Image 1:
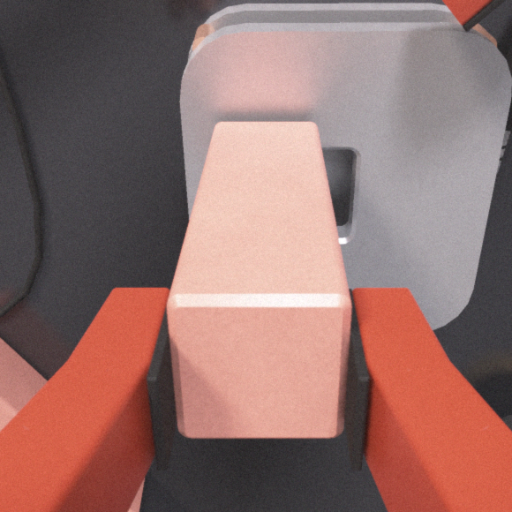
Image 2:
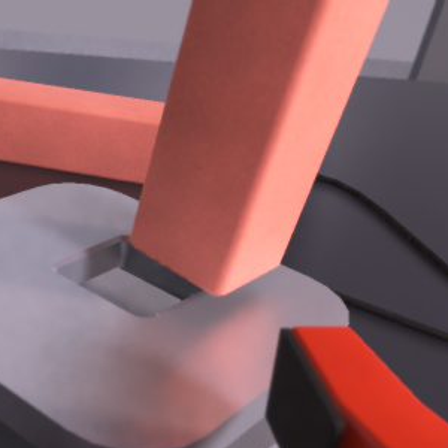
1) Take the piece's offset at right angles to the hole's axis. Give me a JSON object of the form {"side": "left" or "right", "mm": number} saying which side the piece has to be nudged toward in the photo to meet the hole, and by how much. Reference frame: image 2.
{"side": "left", "mm": 13.3}
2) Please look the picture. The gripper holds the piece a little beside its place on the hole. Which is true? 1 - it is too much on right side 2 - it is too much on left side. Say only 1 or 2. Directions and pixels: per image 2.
1
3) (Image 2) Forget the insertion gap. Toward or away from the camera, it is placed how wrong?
Too far away from the camera
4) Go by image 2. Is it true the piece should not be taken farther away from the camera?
Yes
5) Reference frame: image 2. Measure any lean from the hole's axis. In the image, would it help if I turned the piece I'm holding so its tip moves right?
Yes
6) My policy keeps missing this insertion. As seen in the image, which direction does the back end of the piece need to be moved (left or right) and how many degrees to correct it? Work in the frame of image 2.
Left, 5 degrees
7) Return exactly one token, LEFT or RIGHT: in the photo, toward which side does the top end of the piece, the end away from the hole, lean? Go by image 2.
RIGHT
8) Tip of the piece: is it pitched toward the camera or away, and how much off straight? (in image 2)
Away, 2°
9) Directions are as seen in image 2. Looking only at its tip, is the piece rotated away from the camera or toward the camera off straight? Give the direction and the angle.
Away from the camera, 2°
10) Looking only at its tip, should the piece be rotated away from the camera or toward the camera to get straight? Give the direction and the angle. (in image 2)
Toward the camera, 2°
